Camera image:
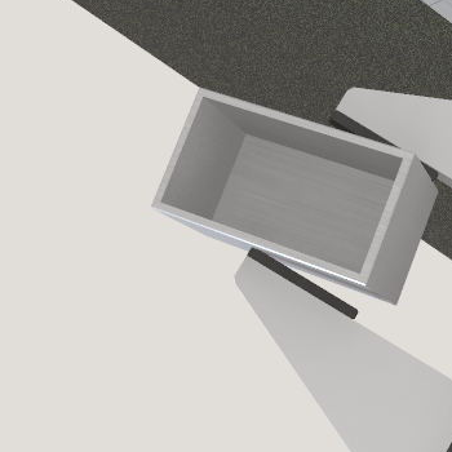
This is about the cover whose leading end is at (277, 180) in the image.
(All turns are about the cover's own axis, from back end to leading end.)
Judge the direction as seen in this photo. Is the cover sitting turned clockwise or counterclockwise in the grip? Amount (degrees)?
Counterclockwise, 9.1°
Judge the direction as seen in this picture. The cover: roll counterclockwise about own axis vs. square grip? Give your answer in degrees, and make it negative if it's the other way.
+9.1
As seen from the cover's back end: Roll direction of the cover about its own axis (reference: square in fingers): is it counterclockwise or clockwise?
Clockwise
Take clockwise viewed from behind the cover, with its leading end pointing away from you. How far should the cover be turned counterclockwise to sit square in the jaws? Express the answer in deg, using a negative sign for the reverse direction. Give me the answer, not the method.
+9.1
